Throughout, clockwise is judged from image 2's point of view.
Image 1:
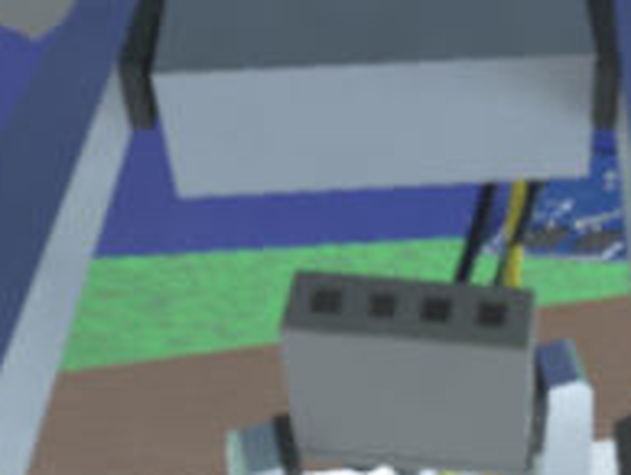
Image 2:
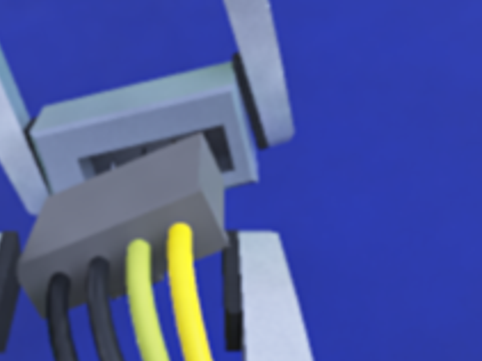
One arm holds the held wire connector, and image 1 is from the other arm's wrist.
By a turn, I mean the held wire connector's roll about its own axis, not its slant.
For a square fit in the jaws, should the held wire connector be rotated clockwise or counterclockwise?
clockwise

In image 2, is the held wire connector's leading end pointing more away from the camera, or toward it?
away
